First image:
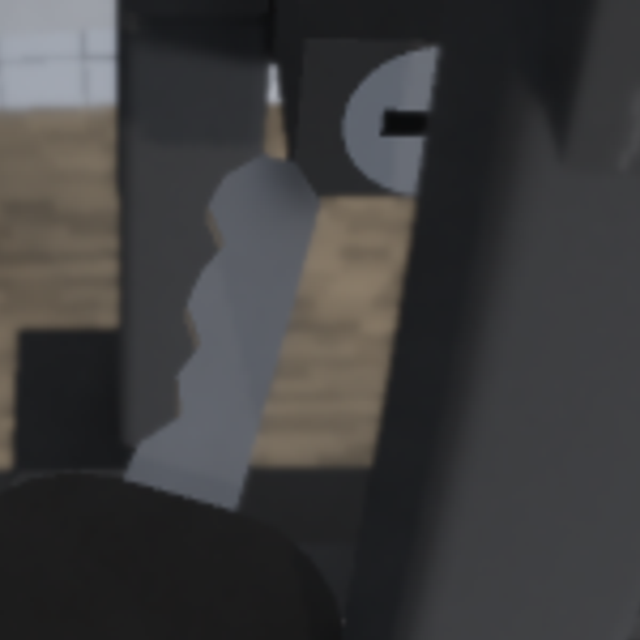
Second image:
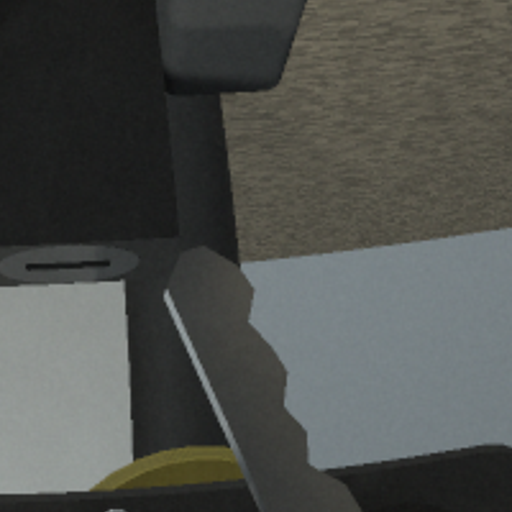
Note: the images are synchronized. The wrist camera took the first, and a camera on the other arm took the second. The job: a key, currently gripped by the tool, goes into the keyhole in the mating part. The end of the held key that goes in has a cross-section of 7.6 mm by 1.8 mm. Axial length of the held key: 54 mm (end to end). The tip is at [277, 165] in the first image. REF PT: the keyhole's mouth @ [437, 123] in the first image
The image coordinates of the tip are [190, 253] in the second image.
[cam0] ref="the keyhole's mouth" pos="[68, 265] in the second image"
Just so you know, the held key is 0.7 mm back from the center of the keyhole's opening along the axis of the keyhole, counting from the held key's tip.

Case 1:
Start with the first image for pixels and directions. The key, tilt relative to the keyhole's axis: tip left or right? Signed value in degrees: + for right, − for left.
19
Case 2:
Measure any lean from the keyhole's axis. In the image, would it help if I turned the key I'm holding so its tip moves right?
No
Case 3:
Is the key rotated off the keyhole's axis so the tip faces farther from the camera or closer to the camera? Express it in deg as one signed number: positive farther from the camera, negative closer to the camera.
-8
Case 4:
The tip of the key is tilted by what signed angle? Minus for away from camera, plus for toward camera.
+8°
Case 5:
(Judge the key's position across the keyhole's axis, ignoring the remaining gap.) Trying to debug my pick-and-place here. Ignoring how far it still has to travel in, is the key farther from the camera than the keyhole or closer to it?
Farther
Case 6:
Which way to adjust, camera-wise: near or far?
Near.
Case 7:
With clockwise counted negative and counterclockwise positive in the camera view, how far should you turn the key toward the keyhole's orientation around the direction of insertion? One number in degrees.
+6°
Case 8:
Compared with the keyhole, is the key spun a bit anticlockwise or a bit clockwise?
clockwise
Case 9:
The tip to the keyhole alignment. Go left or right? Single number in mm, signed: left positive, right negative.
-12
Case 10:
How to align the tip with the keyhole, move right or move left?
Right
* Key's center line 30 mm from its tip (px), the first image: [169, 523]
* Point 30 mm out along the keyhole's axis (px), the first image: [506, 435]
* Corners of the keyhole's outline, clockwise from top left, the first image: [383, 109], [495, 112], [490, 138], [379, 135]
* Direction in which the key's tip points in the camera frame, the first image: [0.27, -0.89, 0.36]
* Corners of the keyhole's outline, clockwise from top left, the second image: [25, 263], [111, 259], [110, 266], [26, 270]
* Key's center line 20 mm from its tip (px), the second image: [280, 444]
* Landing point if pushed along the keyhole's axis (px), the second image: [189, 247]
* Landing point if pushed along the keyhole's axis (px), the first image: [276, 159]
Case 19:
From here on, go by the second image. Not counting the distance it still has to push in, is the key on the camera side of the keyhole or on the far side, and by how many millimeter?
On the camera side, 3 mm.
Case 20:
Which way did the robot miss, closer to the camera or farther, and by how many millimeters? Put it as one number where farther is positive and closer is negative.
-3 mm
